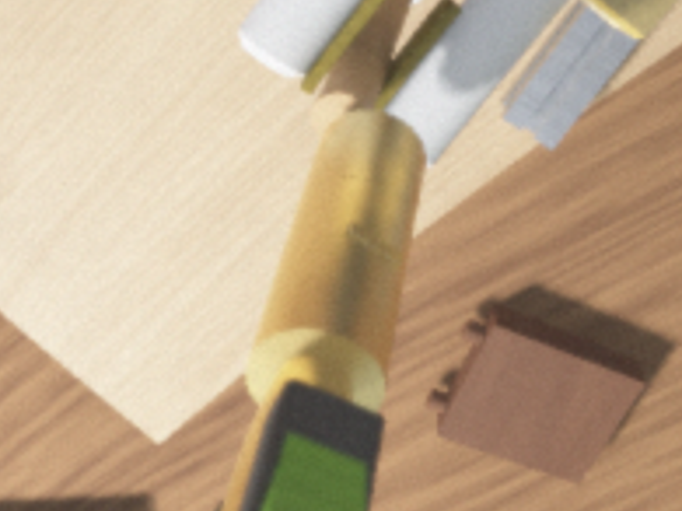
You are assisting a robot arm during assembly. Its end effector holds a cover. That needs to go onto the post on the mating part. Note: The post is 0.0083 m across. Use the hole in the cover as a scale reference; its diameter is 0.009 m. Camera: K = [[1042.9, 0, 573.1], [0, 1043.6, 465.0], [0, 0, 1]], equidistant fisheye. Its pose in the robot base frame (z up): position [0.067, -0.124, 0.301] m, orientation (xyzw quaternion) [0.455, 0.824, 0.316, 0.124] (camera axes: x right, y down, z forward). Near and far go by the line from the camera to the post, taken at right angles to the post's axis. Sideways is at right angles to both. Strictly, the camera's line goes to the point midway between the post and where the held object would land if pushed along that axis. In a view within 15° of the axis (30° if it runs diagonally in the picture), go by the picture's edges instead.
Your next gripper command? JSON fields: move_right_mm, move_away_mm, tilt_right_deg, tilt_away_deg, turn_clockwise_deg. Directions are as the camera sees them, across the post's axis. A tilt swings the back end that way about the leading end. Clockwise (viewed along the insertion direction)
{"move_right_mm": -6.1, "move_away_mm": -2.4, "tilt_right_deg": -1, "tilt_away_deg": -2, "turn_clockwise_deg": 0}
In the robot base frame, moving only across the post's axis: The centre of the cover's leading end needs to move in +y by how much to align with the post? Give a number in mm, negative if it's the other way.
-6.4
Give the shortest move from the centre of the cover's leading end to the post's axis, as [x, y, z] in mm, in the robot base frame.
[-1.3, -6.4, 0.2]
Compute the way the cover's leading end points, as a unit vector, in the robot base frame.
[-0.17, -0.03, -0.98]
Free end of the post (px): x=339, y=119
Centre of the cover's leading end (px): x=372, y=156
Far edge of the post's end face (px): x=331, y=143
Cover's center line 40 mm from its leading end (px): x=323, y=347
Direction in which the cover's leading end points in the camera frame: [-0.01, -0.75, 0.66]
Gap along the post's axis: 2.7 mm
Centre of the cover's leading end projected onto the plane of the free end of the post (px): x=375, y=146
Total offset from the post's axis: 6.6 mm
